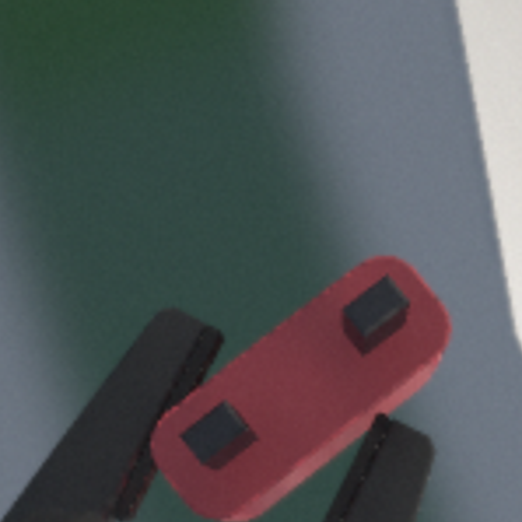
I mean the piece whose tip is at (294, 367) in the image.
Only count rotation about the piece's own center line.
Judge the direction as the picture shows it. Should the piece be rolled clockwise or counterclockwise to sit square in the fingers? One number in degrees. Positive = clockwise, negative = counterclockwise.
-25

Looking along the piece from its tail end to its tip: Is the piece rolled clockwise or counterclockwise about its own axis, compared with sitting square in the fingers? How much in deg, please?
Counterclockwise, 25°

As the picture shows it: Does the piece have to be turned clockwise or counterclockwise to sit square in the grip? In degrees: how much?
Counterclockwise, 25°
